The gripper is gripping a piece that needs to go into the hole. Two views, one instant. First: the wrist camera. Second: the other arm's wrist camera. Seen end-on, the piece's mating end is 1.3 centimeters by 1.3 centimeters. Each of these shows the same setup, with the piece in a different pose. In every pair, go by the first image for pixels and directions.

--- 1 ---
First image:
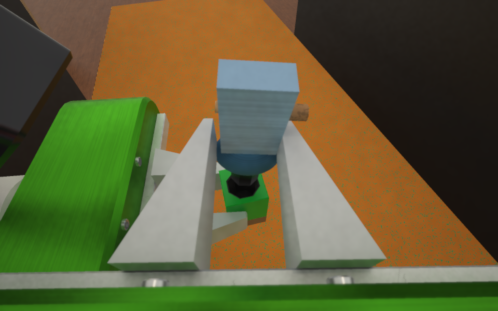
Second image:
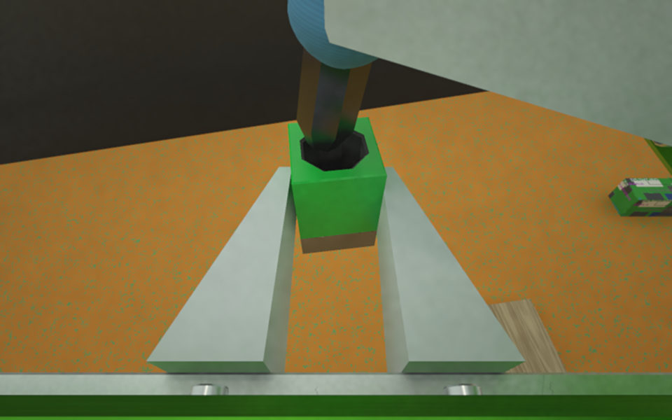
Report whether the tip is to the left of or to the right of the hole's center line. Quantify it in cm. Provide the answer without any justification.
0.06 cm right
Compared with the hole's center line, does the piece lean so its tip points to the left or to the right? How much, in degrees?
4 degrees left
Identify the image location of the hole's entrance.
[242, 183]

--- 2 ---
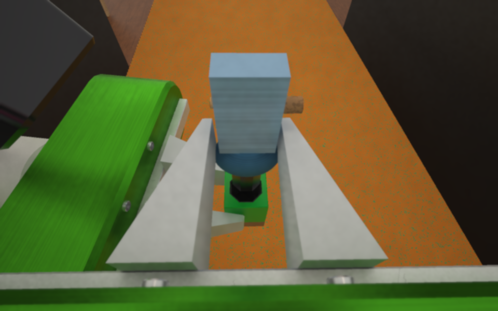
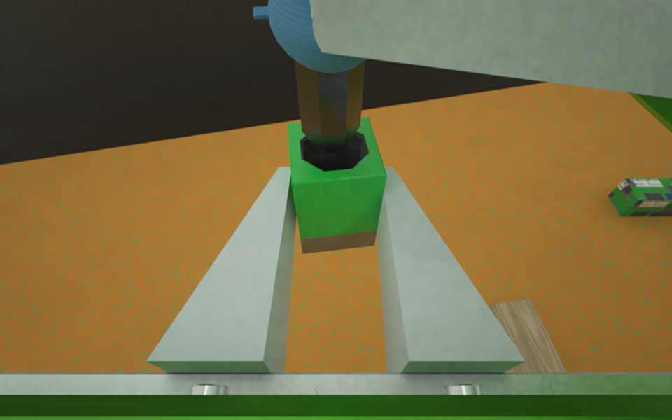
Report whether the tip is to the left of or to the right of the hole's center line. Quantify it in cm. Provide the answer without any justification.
0.00 cm
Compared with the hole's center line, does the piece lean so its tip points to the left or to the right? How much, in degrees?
0 degrees
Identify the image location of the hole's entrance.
[245, 187]

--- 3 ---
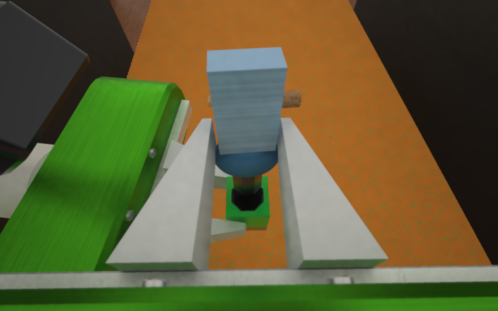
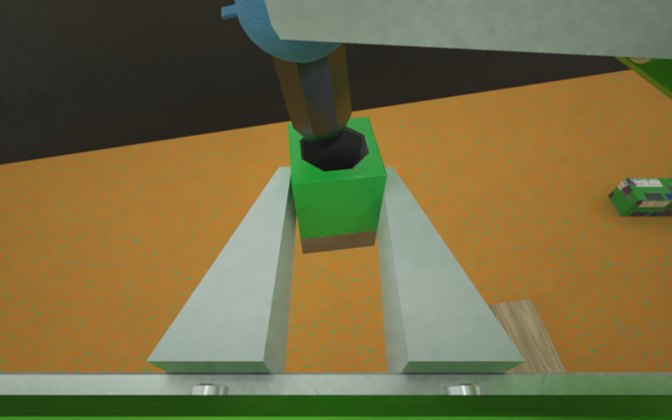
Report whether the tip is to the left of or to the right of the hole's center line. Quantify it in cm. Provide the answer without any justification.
0.01 cm left
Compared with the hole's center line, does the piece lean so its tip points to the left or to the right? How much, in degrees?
0 degrees
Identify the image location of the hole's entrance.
[247, 195]

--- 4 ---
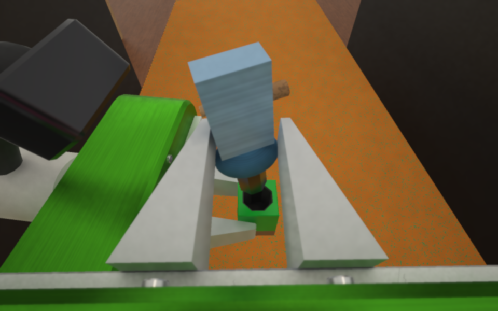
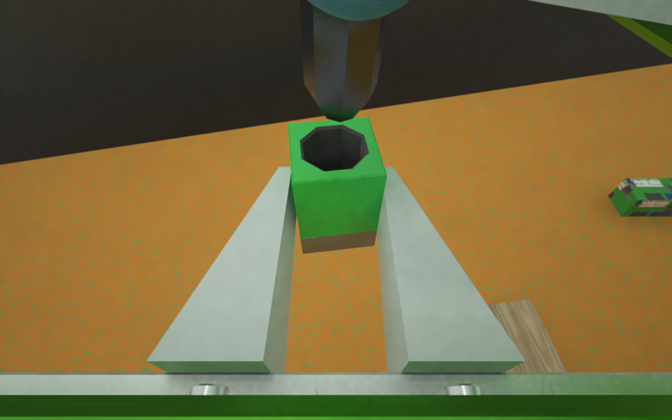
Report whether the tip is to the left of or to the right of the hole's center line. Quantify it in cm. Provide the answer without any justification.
0.24 cm left
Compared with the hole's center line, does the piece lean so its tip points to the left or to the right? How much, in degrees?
6 degrees right
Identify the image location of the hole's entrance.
[257, 196]

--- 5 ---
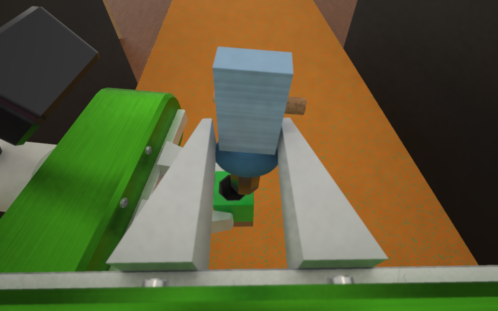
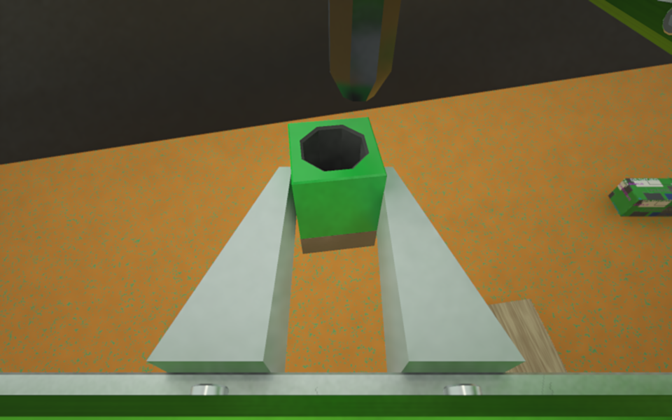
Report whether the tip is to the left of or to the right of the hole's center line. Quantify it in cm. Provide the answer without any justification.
0.56 cm right
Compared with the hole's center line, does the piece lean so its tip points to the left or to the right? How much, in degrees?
3 degrees left
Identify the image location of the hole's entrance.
[233, 187]

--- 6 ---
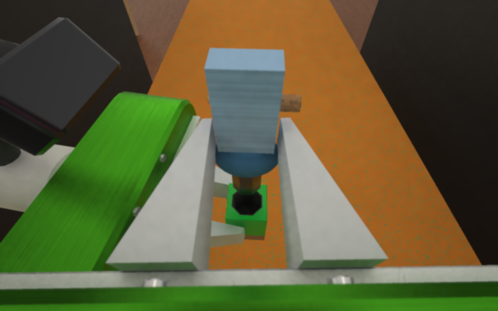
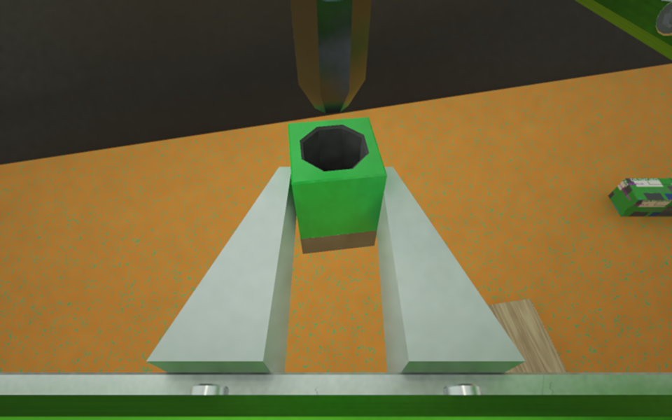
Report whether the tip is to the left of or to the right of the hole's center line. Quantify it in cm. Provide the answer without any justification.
0.01 cm right
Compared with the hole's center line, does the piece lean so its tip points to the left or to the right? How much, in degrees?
0 degrees
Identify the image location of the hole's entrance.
[247, 200]
